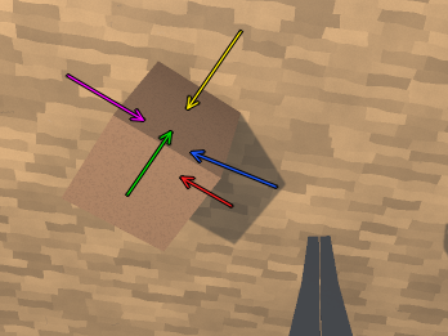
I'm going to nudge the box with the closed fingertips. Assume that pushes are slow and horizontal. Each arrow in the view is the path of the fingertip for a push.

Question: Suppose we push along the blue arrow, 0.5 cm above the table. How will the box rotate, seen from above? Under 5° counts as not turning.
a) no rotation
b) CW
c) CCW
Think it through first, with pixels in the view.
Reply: The push goes from (276, 186) to (192, 152).
In the view, it goes mostly left.
The center of mass is at (160, 150). Projected to the push's height, it's at (175, 124).
The push's line passes below the center of mass.
Pushing left, below the center of mass, turns it clockwise.
Answer: b
